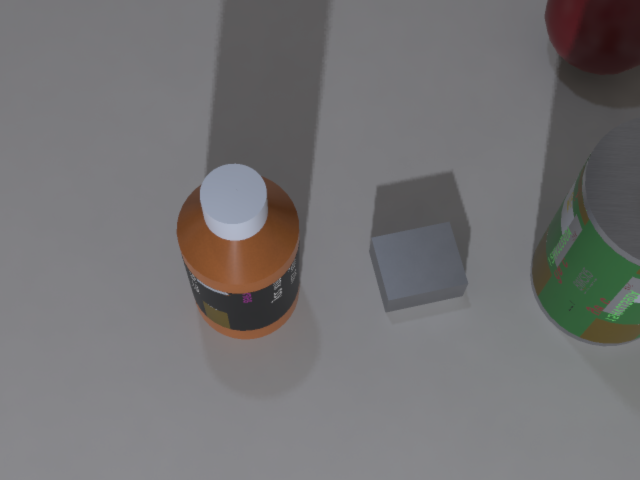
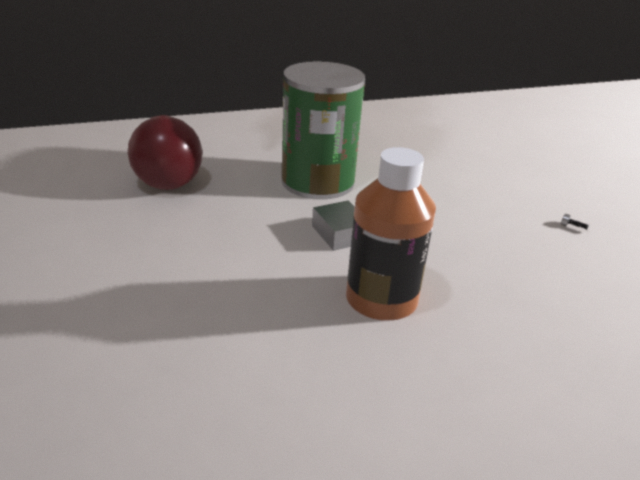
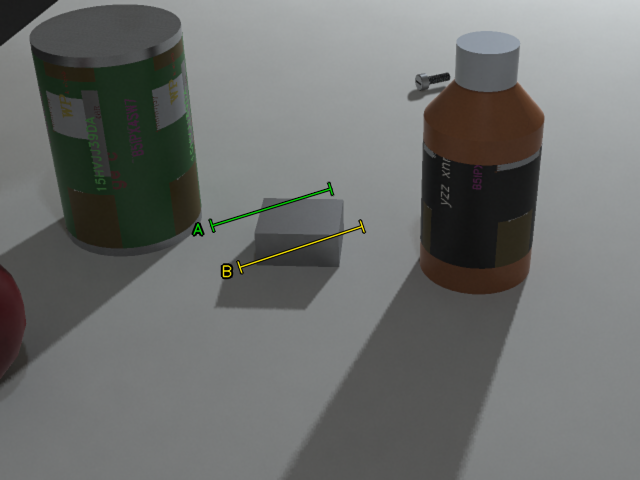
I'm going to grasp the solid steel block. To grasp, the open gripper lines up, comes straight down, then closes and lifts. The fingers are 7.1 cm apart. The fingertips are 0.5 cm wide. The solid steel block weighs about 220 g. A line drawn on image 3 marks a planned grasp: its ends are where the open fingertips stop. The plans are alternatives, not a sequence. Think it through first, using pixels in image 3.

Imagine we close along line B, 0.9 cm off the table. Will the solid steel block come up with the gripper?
Open fingertips: [239, 267] and [362, 226]
Way in: clear.
The fingers overlap it by 1.0 cm from their tips.
They meet a corner or a slope.
That's too steep for friction to hold.
Answer: No.

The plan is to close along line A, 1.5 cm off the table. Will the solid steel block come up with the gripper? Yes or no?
Open fingertips: [212, 225] and [330, 188]
Way in: clear.
The fingers overlap it by 0.4 cm from their tips.
They meet a corner or a slope.
That's too steep for friction to hold.
Answer: No
